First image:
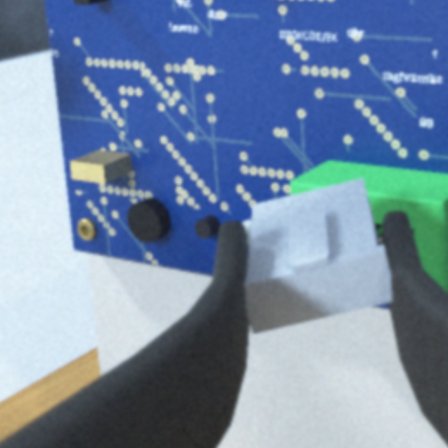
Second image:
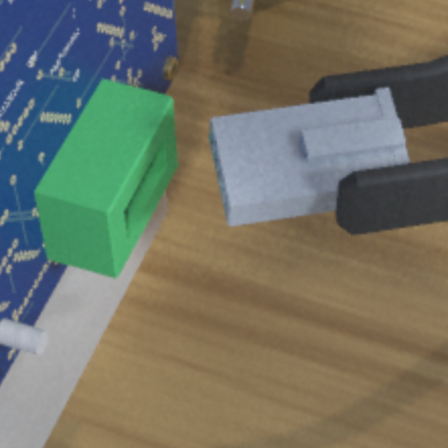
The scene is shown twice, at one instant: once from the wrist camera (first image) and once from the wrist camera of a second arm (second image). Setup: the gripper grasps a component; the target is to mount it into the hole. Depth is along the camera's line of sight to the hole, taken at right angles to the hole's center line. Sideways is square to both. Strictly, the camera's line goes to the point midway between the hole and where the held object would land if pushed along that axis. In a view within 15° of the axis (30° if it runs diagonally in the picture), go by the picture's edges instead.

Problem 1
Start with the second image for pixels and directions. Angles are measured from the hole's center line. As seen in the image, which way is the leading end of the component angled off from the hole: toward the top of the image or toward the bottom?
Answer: bottom
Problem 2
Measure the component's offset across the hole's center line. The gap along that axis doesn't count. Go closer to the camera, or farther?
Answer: Farther.
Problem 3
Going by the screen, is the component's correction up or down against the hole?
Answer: The correction is down on the screen.
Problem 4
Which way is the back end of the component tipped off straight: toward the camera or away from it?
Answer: The back end is tipped away from the camera.
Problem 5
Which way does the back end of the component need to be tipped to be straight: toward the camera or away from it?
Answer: The back end needs to be tipped toward the camera.
